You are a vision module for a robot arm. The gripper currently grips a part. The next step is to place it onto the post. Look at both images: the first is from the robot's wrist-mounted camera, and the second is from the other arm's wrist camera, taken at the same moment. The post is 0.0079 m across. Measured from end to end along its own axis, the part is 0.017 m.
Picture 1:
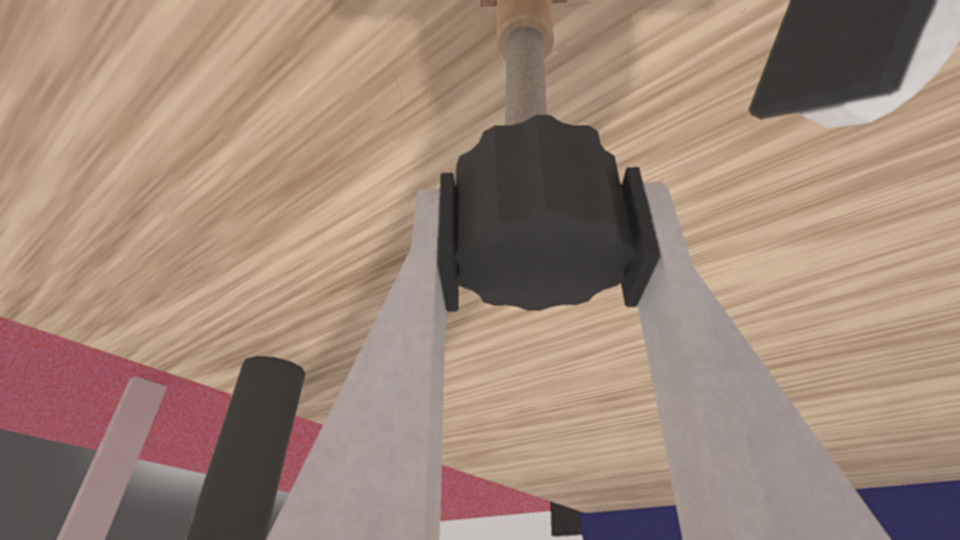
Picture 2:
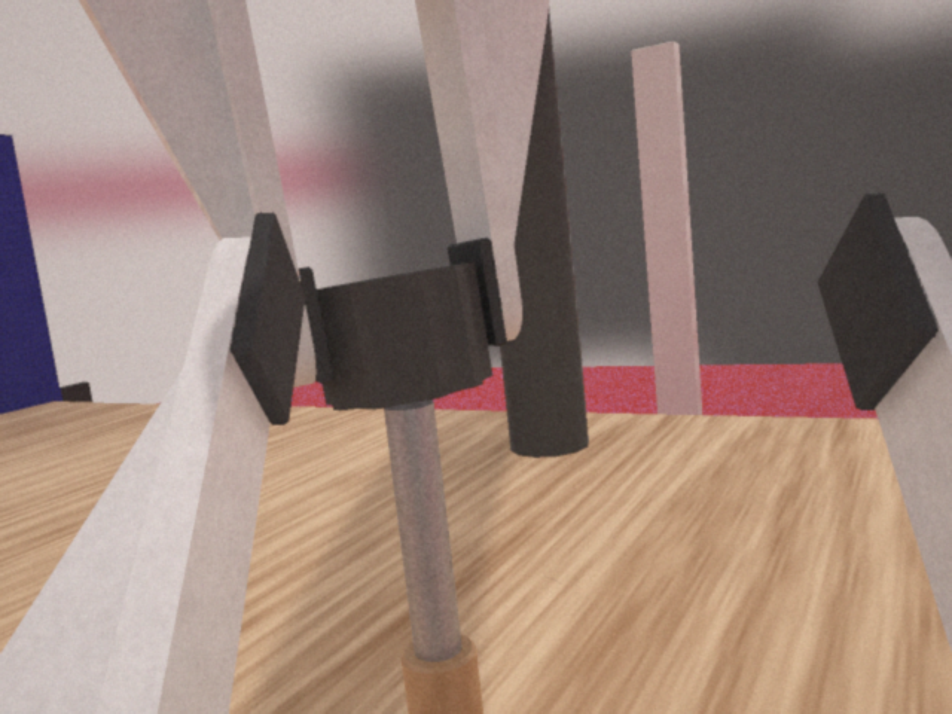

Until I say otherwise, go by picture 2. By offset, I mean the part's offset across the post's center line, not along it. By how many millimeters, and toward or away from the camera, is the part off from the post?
5 mm toward the camera.
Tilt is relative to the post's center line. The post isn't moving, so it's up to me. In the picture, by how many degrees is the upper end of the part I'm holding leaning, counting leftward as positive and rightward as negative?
3°
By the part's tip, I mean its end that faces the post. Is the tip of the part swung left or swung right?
It's swung right.
